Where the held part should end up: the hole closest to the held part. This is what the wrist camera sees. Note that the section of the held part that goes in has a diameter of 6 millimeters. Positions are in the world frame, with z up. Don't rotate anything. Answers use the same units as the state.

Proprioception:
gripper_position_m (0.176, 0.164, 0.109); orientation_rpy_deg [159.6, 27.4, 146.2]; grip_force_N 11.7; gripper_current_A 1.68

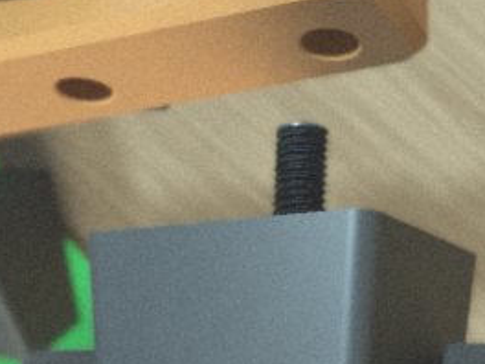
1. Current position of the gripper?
(0.176, 0.164, 0.109)
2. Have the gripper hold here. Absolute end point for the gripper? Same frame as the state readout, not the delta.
(0.176, 0.164, 0.109)
